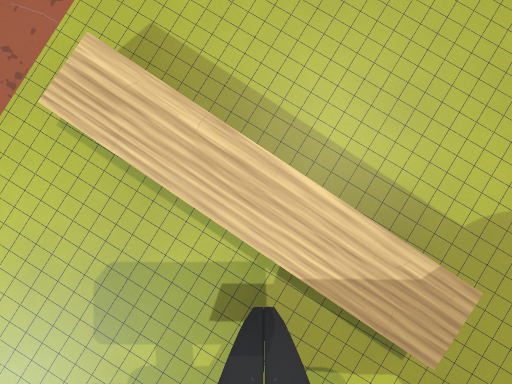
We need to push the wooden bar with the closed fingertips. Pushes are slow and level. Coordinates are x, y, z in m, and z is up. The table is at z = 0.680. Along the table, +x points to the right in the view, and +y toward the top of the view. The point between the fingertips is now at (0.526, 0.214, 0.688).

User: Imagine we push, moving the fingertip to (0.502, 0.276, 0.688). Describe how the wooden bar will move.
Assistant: It slides, and turns clockwise by about 10° (seen from above).

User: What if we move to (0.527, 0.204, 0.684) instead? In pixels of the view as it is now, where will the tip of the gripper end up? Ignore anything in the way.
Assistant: (267, 333)
